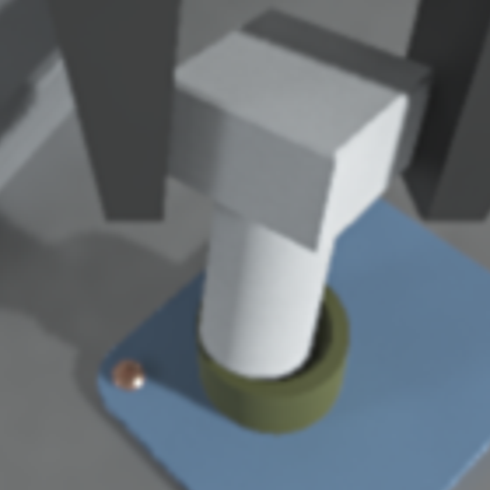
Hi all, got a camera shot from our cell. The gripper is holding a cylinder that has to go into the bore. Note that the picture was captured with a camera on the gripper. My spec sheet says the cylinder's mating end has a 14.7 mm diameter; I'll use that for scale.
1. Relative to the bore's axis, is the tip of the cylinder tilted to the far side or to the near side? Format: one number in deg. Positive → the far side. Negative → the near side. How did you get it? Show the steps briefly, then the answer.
If it were straight, the cylinder would be seen about 27° from end-on
It's seen about 42° from end-on
Its top leans 42 - 27 = 15° to the far side, so its tip points to the near side
So: -15

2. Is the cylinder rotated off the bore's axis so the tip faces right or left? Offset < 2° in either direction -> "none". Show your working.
Tip at (252, 344)
30 mm back along its center line: (282, 173)
If it were straight, that would be at (253, 220)
The difference has a component of 27.0 px right
At about 8.88 px/mm, that's 27.0 / 8.88 = 3.0 mm
Its top leans asin(3.0 / 30) = 6° that way, so its tip points left
So: Left

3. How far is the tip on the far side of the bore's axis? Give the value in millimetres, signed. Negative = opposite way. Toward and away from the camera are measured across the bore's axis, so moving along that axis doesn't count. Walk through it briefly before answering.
Tip at (252, 344), bore at (271, 326)
Gap along the axis ≈ 2.6 mm
Pushed straight in, it lands at (252, 352)
Its miss has a component of 27.5 px to the near side
Scale that way ≈ 6.4 px/mm
Offset = 27.5 / 6.4 = 4.3 mm
So: -4.3
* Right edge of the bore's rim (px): (326, 329)
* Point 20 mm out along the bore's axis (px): (275, 250)
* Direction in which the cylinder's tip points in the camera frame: [0.00, 0.79, 0.61]
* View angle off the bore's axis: 28°
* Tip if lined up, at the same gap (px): (272, 317)
